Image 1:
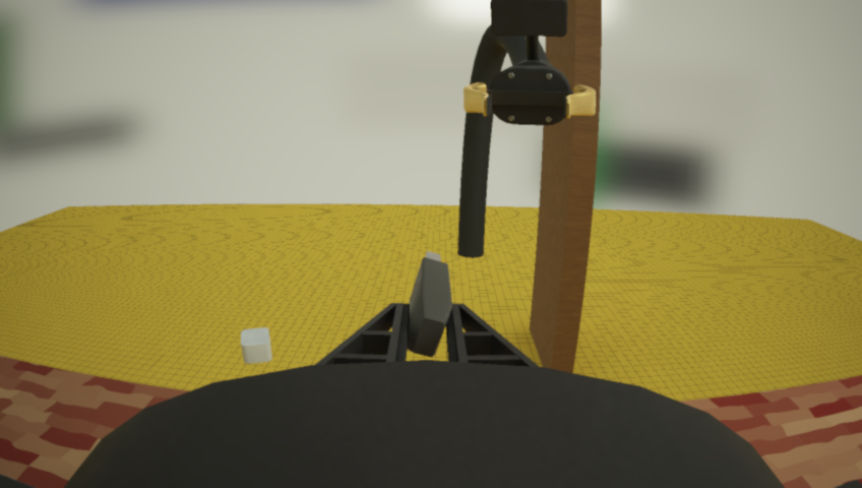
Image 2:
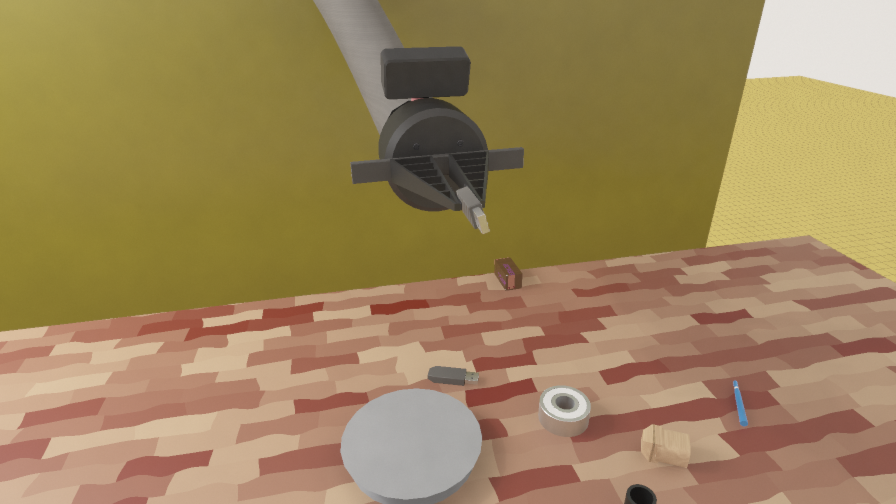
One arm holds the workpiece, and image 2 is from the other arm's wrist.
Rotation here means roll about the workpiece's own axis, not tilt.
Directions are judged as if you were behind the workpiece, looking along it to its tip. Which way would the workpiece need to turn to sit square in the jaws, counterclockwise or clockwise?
Counterclockwise
